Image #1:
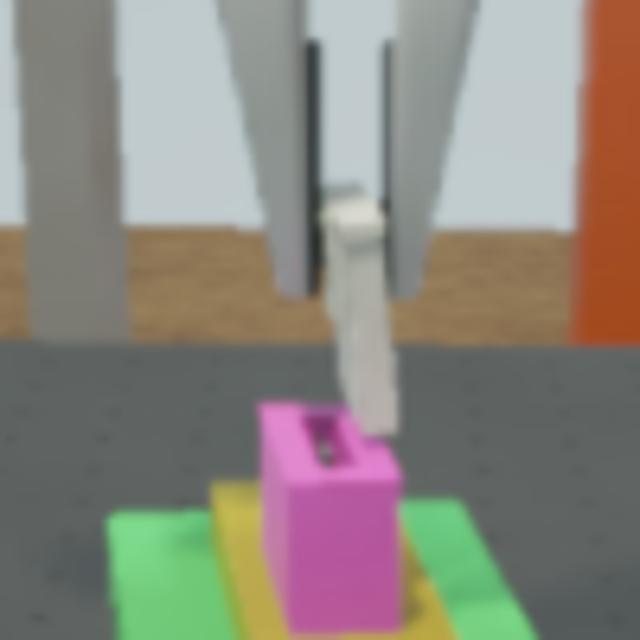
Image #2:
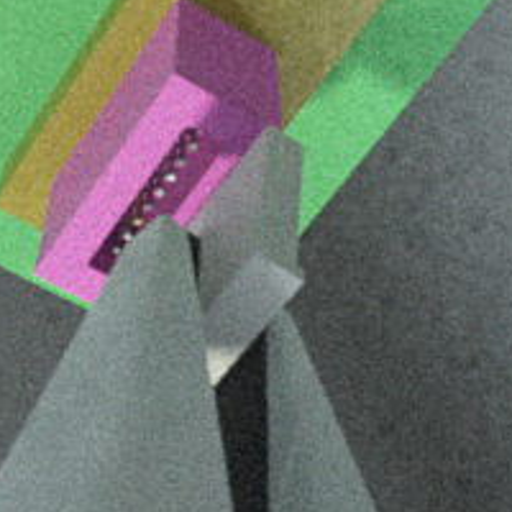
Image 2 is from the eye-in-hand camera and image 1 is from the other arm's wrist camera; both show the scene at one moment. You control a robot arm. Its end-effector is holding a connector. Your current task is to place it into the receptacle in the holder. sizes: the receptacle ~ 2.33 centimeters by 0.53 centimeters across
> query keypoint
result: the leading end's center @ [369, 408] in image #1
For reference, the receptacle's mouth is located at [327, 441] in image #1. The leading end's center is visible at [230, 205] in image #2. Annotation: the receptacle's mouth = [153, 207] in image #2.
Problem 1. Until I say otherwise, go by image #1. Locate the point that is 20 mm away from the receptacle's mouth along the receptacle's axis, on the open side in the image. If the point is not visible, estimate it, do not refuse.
[327, 295]
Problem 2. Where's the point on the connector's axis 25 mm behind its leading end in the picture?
[352, 229]
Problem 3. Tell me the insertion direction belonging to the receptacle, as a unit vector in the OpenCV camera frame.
[-0.02, 0.92, 0.39]
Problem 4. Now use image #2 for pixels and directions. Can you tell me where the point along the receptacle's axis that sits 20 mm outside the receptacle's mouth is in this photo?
[145, 309]
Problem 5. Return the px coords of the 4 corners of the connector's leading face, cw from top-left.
[269, 122], [306, 145], [193, 282], [159, 260]
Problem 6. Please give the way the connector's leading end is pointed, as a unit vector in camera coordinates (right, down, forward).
[0.11, -0.49, 0.87]
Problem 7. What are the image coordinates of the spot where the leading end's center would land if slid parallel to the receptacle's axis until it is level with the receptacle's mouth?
[230, 194]
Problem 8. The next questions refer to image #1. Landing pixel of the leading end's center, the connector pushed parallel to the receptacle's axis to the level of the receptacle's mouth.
[369, 425]
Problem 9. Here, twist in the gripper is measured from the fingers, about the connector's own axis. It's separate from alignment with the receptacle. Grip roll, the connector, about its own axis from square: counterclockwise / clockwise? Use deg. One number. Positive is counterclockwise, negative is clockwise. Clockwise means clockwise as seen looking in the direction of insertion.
11
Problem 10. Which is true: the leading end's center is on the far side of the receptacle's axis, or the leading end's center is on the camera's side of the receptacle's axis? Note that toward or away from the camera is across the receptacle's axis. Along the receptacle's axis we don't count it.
far side
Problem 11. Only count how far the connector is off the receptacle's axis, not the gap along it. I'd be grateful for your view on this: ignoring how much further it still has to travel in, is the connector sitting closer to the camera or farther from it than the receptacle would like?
farther
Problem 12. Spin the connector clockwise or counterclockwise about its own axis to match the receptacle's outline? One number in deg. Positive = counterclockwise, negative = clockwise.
1
